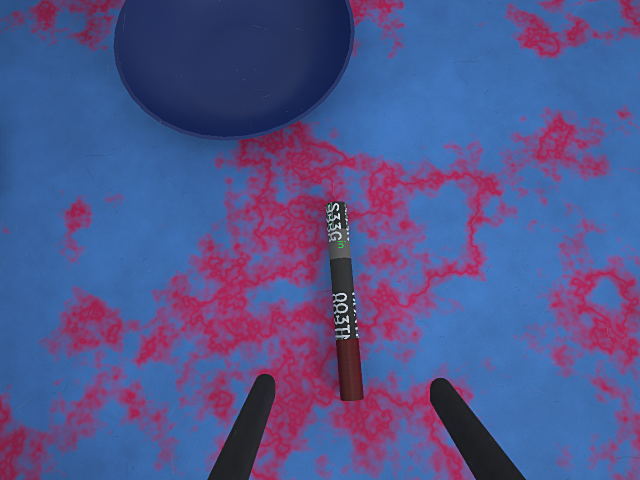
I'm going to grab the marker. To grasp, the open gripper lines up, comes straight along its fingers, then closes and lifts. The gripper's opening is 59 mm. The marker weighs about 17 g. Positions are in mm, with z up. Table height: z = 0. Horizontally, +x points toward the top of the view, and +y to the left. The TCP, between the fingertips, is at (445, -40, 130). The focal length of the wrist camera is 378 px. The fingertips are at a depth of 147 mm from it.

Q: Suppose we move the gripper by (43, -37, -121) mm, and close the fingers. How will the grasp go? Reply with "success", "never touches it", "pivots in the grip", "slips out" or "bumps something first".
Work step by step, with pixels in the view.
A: Open fingertips: (350, 299) and (432, 300)
Their height above the table: 9 mm
Way in: a finger hits the marker at (344, 306).
Answer: bumps something first
